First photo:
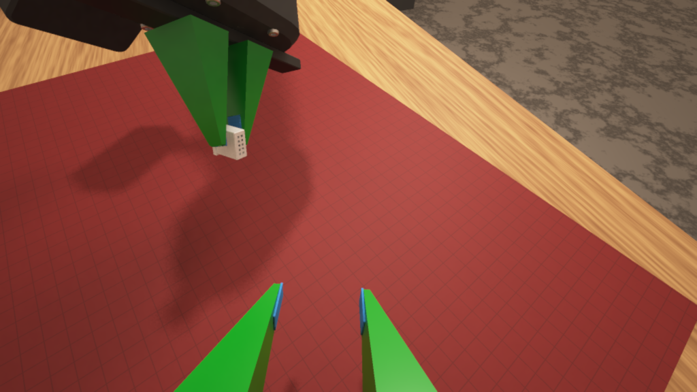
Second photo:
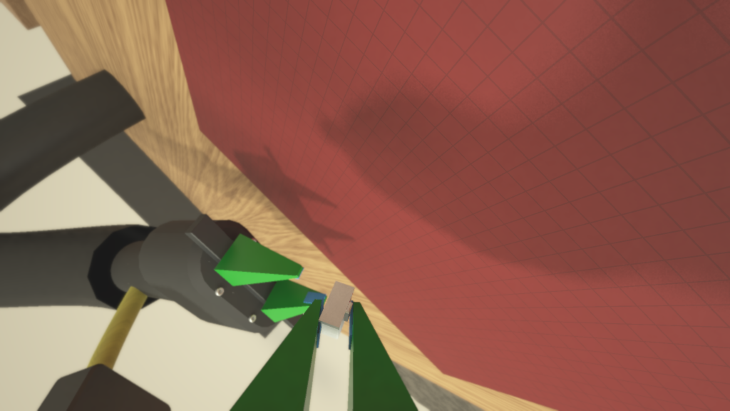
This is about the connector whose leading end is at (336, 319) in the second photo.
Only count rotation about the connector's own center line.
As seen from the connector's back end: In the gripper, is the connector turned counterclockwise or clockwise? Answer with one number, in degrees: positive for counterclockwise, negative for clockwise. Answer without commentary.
-17
